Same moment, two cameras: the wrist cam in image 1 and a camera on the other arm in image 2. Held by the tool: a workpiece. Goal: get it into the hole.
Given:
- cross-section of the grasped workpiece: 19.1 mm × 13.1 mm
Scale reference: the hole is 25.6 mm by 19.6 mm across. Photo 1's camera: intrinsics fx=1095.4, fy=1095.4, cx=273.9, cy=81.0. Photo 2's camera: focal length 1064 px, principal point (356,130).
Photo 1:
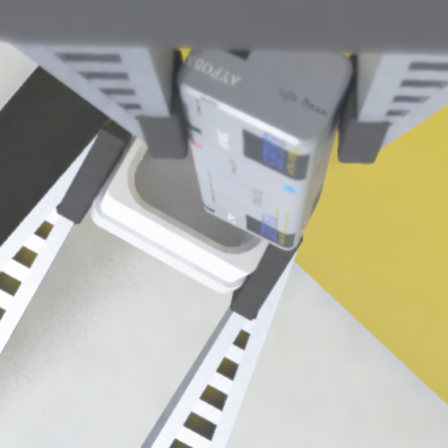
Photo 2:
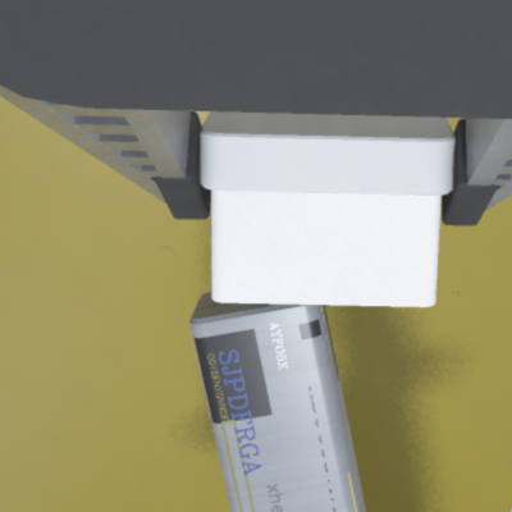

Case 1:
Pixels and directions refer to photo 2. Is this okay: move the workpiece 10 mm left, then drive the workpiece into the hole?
Not yet. That move goes the wrong way. Swing the workpiece's back end 12° left and 4° away from the camera, pivoting on its tip. Move the workpiece 10 mm right. Then guide it straight in.
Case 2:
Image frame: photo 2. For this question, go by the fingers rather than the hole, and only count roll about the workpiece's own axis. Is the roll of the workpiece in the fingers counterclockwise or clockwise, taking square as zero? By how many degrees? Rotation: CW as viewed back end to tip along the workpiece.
Clockwise, 25°
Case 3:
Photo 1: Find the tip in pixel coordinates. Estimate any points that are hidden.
(261,200)
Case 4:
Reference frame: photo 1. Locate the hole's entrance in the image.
(210,177)
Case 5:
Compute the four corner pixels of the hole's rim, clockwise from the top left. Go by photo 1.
(175,100), (292,166), (245,256), (124,189)
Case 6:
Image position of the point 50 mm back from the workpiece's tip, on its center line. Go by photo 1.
(263,122)
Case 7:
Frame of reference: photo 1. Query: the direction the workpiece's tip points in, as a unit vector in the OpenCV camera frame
[-0.02, 0.32, 0.95]
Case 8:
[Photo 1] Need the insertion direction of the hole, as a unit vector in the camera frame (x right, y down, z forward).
[-0.23, 0.27, 0.94]
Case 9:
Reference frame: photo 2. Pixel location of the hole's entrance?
(324,271)
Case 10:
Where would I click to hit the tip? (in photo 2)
(255,295)
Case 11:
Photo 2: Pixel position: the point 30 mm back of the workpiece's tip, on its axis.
(294,479)
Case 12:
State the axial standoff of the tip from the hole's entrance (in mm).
4 mm
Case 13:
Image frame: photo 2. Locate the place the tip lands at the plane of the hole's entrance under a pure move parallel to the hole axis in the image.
(255,270)
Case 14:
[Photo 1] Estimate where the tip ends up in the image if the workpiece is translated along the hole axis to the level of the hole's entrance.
(257,203)
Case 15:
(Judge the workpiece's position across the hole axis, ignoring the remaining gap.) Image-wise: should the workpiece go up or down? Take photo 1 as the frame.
Up
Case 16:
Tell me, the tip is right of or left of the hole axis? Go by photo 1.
Right
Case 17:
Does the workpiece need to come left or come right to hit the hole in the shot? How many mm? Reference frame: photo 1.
Left, 9 mm
